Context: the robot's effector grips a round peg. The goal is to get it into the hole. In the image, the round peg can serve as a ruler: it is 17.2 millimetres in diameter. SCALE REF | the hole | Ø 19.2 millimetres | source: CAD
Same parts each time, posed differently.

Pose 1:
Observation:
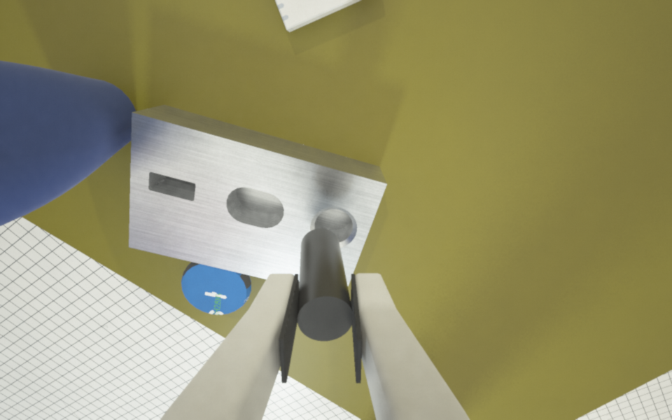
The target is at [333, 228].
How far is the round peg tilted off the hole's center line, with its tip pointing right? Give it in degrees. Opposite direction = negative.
-4
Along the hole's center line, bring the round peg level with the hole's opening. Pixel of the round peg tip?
[321, 228]
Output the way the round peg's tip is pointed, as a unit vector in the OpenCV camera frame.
[-0.08, -0.37, 0.92]

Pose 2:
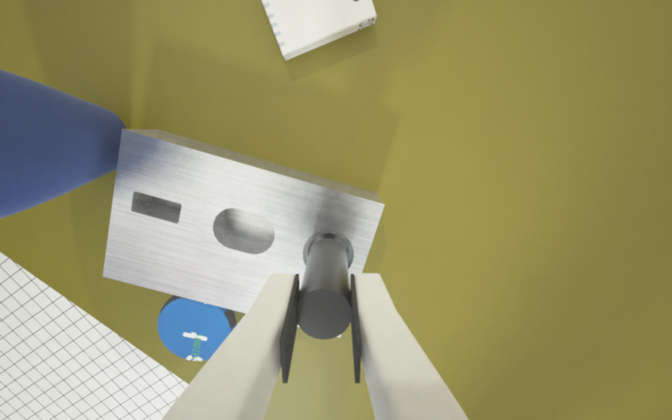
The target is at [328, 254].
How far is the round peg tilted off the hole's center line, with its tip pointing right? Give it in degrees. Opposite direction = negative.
0
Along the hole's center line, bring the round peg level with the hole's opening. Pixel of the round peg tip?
[327, 255]
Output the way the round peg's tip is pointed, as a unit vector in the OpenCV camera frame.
[0.00, -0.23, 0.97]

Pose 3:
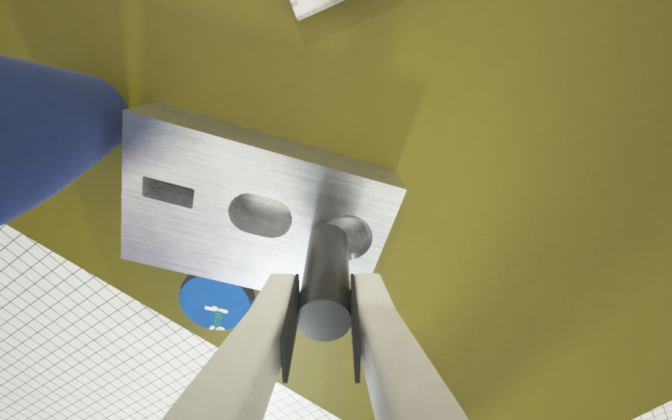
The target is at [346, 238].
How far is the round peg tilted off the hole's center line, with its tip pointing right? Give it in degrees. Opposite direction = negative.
+1
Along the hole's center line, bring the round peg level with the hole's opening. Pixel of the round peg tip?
[328, 238]
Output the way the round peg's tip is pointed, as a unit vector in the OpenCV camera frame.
[0.01, -0.44, 0.90]

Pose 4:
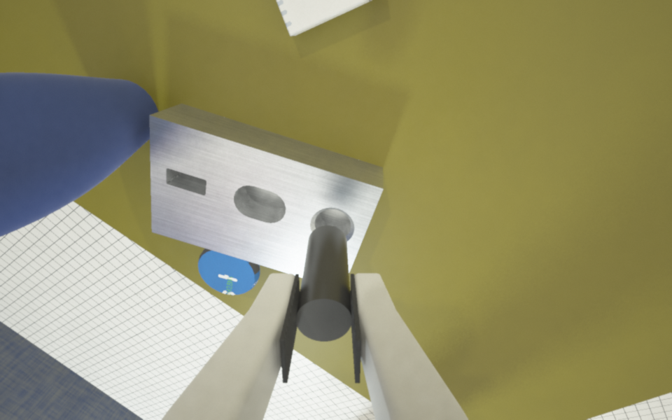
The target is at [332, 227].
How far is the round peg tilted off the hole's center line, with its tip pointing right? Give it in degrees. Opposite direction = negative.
-6
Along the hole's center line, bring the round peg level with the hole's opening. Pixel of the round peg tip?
[334, 215]
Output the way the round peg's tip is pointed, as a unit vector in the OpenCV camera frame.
[0.00, -0.42, 0.91]

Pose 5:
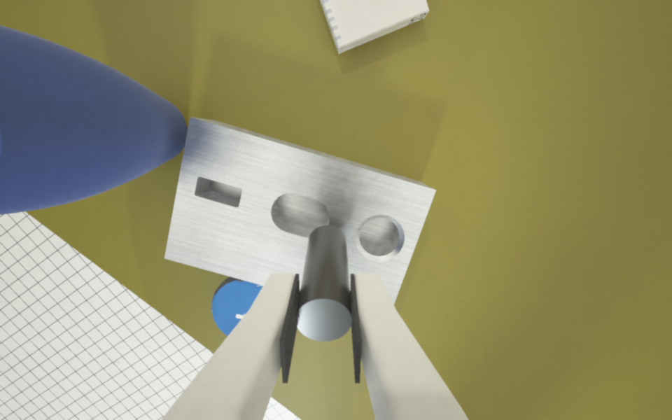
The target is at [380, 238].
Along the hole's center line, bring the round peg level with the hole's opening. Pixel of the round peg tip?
[328, 235]
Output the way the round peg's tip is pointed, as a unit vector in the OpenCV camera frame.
[0.00, -0.42, 0.91]

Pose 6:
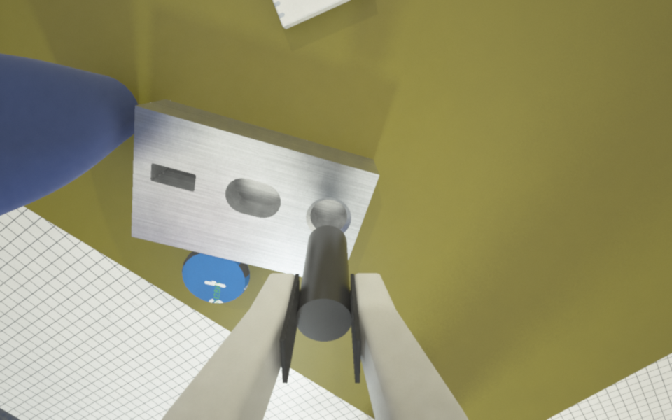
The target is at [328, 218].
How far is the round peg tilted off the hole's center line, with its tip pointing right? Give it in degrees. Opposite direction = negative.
0
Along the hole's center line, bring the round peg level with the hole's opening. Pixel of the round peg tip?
[328, 218]
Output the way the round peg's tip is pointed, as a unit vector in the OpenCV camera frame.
[0.00, -0.42, 0.91]

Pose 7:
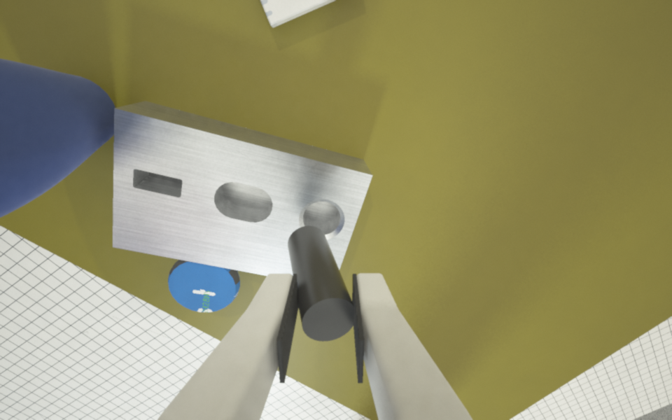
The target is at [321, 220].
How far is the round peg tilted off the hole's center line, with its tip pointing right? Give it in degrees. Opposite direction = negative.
-9
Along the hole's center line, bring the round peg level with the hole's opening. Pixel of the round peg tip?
[307, 220]
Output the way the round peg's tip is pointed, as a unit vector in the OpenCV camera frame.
[-0.23, -0.41, 0.88]
